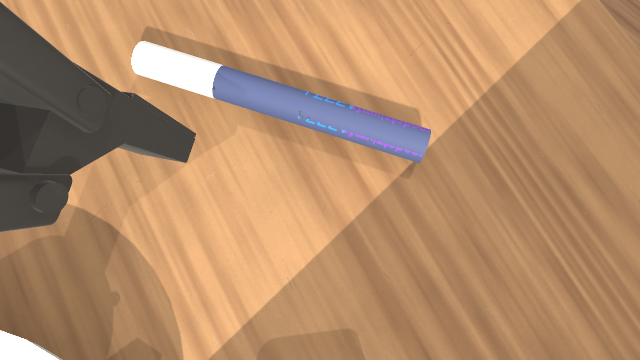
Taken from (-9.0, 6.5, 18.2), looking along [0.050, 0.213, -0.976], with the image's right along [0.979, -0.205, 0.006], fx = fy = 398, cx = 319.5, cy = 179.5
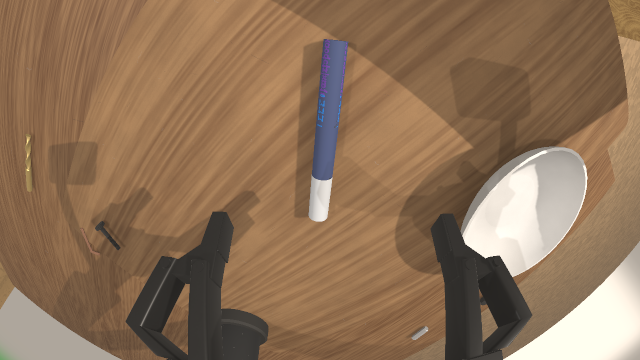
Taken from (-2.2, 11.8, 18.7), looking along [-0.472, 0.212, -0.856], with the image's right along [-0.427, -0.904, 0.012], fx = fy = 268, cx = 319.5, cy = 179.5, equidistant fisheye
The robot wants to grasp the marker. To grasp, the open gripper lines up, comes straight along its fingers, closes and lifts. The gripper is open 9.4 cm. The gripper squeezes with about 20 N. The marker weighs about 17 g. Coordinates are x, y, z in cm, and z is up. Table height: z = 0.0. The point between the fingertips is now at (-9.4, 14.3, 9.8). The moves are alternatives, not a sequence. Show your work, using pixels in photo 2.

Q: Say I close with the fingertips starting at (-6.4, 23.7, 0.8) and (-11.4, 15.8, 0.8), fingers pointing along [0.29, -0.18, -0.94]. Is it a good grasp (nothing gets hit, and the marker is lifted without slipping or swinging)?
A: Open fingertips: (203, 159) and (321, 171)
Their height above the table: 0.8 cm
Way in: a finger hits the marker at (321, 187).
Answer: No.

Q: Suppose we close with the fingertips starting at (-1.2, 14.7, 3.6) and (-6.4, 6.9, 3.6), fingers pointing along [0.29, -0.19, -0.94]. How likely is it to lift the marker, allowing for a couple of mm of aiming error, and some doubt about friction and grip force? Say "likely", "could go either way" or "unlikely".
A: Open fingertips: (260, 41) and (424, 68)
Their height above the table: 3.6 cm
Way in: clear.
Between the pads: nothing. They close 1.8 cm short of it.
Answer: unlikely

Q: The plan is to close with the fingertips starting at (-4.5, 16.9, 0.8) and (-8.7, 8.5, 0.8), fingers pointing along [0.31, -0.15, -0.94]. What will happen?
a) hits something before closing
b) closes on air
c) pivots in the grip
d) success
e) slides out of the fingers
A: Open fingertips: (263, 97) and (399, 102)
Their height above the table: 0.8 cm
Way in: clear.
The fingers overlap it by 1.1 cm from their tips.
Width at the pads: 1.6 cm
Once gripped, the pads press on it about 10° from head-on.
Weight: about 17 g
Center of mass: (325, 139)
The pads can hold that.
Answer: d
